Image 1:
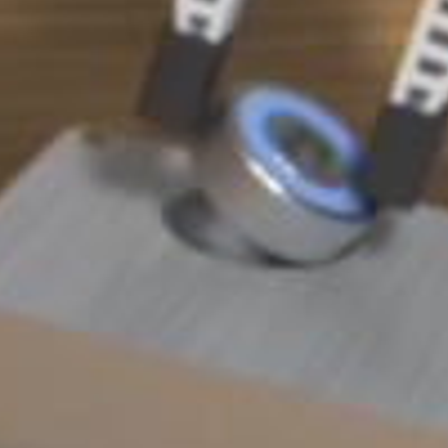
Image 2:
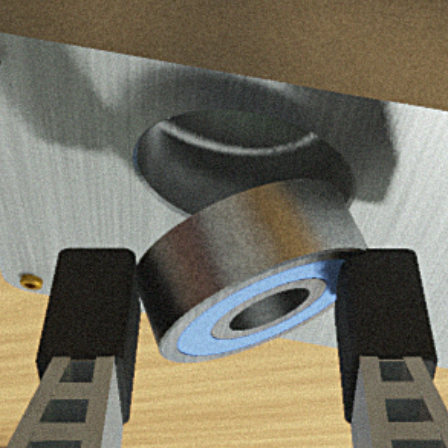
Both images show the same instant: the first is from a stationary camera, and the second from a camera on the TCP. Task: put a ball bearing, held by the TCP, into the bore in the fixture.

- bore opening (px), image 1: (258,225)
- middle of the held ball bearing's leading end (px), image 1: (267,189)
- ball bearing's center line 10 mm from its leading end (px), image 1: (305,149)
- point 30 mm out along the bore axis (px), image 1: (283,54)
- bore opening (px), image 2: (243,178)
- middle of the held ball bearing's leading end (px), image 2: (240,240)
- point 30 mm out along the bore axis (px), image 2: (202,398)
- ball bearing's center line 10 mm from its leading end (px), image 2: (269,309)
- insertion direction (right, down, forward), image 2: [0.15, -0.75, 0.64]
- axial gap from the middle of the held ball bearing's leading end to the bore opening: 7.8 mm
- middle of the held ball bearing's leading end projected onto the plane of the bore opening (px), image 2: (249,190)
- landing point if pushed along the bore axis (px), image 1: (260,233)
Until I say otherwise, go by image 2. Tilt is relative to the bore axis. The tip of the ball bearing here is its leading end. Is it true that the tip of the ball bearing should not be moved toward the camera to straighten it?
Yes
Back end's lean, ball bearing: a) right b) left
a
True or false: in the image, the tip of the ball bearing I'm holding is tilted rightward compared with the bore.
False
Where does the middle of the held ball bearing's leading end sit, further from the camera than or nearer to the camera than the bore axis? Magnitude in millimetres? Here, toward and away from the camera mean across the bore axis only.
2.6 mm further
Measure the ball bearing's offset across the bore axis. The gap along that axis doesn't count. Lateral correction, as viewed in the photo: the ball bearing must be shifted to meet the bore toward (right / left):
Left
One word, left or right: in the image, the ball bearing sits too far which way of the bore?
right
